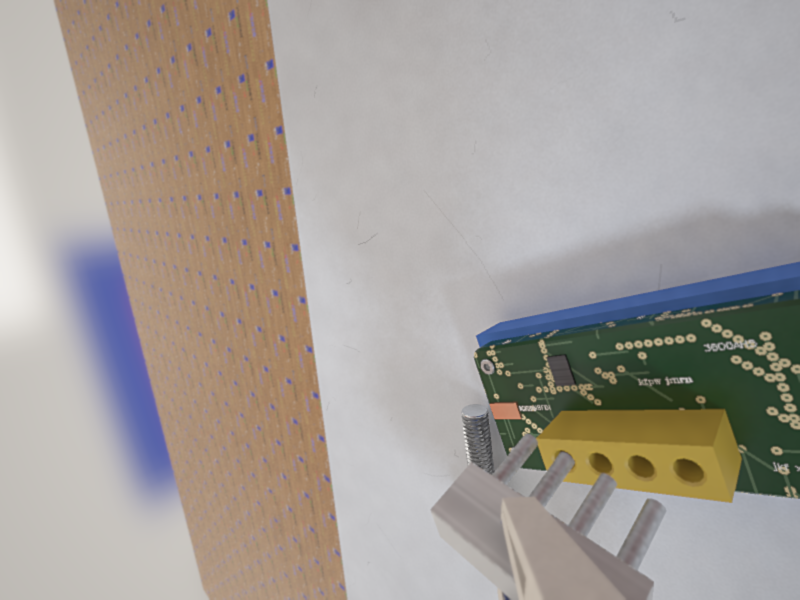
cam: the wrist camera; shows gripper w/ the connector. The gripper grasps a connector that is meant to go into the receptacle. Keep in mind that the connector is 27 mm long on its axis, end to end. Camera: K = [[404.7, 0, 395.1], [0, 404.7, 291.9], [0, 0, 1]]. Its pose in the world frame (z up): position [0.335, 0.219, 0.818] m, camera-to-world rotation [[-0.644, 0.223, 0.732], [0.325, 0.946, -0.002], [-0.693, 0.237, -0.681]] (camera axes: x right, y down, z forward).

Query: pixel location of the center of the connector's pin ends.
[586, 468]
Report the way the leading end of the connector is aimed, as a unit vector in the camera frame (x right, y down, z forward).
[0.71, -0.50, 0.50]
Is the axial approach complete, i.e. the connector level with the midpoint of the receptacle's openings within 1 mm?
no
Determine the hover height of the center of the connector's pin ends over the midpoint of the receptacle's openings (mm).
8.5
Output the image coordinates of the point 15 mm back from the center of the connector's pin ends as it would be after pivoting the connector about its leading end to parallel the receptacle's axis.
[554, 516]
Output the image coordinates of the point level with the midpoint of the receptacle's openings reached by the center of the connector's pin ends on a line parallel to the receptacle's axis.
[602, 447]
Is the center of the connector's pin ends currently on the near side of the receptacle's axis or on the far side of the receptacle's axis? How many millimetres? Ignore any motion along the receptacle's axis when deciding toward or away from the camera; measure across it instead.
1.6 mm to the near side
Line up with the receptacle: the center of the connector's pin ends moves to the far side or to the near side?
far side
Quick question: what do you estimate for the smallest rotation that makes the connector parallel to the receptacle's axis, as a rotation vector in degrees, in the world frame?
[14, -12, 0]
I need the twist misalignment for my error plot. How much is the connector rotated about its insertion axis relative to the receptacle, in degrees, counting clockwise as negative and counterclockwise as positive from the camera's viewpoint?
-24°
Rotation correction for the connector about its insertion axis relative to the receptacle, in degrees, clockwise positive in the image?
-24
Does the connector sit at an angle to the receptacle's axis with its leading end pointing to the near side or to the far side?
near side
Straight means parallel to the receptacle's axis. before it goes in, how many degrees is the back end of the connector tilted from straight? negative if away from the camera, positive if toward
-19°
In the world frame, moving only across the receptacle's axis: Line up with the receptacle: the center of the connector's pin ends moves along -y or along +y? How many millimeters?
3.9 mm +y
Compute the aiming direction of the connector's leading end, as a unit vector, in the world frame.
[-0.21, -0.25, -0.95]
